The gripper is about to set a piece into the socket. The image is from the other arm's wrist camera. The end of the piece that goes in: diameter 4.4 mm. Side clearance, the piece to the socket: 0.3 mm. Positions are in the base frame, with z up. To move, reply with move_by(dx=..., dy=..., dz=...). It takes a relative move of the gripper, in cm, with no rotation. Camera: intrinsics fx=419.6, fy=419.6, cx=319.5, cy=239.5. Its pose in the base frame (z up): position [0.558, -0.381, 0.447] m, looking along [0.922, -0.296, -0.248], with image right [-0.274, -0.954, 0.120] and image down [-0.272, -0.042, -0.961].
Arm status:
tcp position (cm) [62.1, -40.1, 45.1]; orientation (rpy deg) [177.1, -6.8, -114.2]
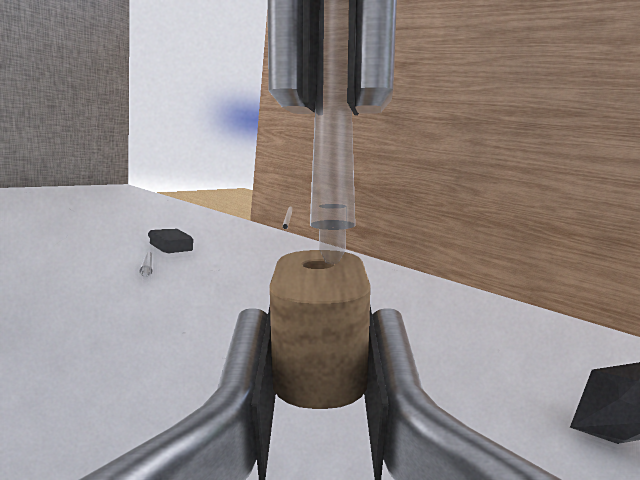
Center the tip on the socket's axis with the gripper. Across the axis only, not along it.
move_by(dx=0.1, dy=0.2, dz=0.0)
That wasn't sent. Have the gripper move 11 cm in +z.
move_by(dx=0.0, dy=0.0, dz=11.0)
